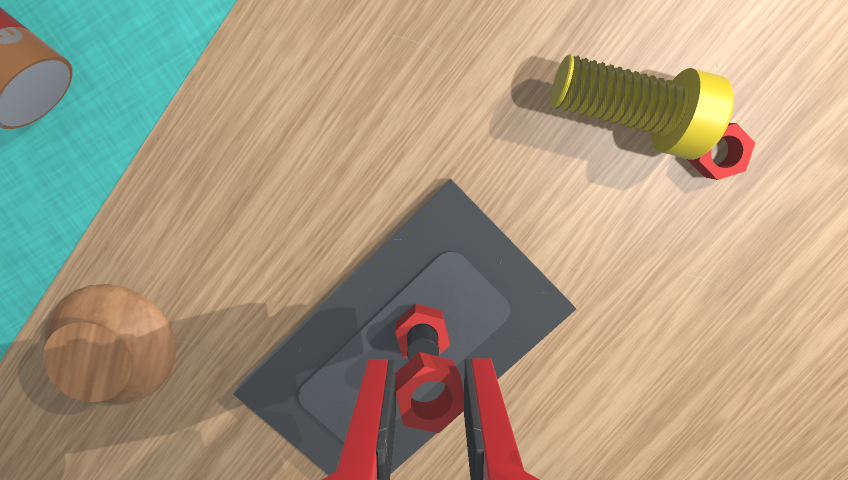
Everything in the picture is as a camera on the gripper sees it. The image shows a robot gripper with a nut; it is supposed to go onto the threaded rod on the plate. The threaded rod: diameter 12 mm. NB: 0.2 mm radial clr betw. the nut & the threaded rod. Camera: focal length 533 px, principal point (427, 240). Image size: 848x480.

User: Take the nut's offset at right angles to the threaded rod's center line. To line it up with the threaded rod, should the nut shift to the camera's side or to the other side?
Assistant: the other side
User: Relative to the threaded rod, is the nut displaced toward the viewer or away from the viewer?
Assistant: Toward the viewer
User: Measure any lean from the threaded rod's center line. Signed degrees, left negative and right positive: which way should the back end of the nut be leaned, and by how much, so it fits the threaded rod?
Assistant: -9°
